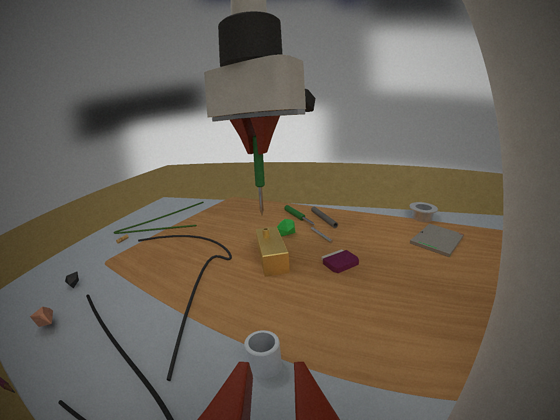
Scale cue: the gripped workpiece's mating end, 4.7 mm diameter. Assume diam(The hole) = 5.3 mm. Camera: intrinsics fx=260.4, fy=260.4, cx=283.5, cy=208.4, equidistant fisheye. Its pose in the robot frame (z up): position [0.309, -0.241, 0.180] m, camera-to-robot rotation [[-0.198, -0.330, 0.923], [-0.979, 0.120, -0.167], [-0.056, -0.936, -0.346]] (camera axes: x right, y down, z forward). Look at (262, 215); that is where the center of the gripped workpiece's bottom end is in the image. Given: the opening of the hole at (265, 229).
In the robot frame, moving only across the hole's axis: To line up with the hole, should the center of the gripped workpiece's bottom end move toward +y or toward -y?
-y

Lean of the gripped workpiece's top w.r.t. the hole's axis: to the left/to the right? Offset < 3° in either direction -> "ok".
ok

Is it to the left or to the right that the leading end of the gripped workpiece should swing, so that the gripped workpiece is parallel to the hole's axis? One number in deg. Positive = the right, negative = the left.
+1

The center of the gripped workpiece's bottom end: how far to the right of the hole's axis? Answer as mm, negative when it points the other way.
-3.0

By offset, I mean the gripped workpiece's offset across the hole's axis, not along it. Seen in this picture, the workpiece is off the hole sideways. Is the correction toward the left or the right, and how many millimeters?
Toward the right, 3.0 mm

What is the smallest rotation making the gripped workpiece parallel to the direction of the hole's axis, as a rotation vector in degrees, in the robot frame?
[-2, -4, 0]

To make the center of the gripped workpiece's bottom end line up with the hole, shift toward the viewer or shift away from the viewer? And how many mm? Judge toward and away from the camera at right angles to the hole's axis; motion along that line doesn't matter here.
Hard to tell from this view: somewhere between 9.0 mm toward and 4.0 mm away. I'd look again from closer, or from another side.

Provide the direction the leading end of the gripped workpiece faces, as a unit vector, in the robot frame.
[-0.07, 0.03, -1.00]

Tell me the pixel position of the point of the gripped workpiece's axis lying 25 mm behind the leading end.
(260, 196)

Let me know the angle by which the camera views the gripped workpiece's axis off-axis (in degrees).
73

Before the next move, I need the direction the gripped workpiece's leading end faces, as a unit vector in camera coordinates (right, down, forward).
[0.04, 0.96, 0.28]

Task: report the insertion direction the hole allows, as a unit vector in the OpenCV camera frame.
[0.06, 0.94, 0.35]

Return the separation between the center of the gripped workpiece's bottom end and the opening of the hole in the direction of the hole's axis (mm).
18.4

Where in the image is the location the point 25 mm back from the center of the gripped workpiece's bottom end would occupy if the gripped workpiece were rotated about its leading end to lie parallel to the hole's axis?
(260, 196)

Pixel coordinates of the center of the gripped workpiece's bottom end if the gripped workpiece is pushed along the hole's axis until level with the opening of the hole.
(263, 229)
